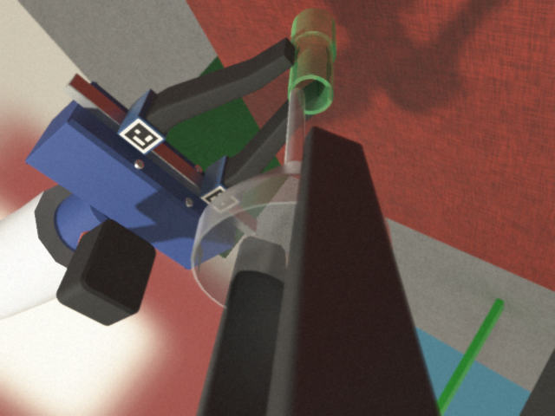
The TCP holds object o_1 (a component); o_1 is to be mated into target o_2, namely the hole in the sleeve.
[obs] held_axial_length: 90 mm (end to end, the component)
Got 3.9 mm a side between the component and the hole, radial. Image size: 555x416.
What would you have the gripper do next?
Move the component 5.4 mm to the right. Then push it straight in.
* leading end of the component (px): (297, 94)
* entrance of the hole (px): (310, 95)
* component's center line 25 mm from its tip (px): (296, 131)
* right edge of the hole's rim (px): (329, 96)
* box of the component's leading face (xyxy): [289, 87, 304, 100]
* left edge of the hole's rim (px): (291, 94)
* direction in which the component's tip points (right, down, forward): [0.05, -0.72, 0.70]
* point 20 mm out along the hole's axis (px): (308, 124)
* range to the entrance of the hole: 20.2 cm
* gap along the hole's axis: 1.7 mm
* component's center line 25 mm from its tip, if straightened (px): (294, 131)
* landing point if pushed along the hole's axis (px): (297, 92)
